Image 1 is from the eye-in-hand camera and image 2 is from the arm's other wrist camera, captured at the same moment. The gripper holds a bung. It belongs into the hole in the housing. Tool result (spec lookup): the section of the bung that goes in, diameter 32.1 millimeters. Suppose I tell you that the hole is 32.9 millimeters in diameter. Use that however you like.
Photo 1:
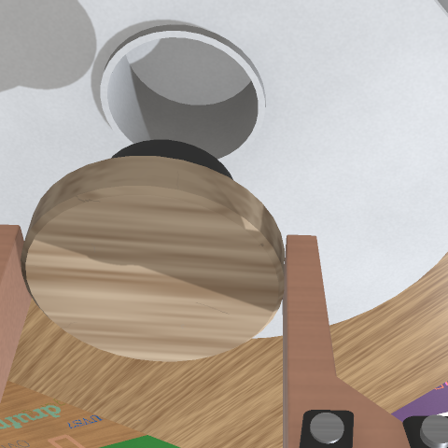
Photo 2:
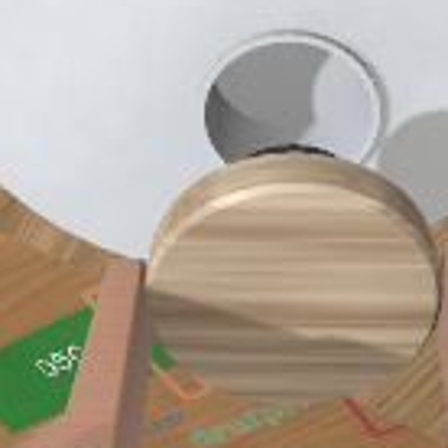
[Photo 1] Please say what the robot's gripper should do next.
It's lined up and straight, so slide it straight in.
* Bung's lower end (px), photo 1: [169, 194]
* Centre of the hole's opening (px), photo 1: [183, 105]
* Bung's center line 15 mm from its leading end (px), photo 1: [160, 249]
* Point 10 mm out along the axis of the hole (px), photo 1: [179, 132]
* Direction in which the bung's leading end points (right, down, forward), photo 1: [-0.02, -0.74, 0.67]
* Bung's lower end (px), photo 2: [291, 210]
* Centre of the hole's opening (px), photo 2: [288, 117]
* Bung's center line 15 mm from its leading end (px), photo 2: [292, 268]
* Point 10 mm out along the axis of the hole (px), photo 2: [289, 145]
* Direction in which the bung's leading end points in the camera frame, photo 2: [0.04, -0.70, 0.71]
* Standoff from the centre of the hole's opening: 29.6 mm
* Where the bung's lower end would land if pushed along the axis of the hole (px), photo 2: [288, 117]
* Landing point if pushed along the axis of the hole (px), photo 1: [183, 104]

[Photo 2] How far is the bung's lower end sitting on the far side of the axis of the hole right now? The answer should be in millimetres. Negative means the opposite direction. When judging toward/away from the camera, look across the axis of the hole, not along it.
0.1
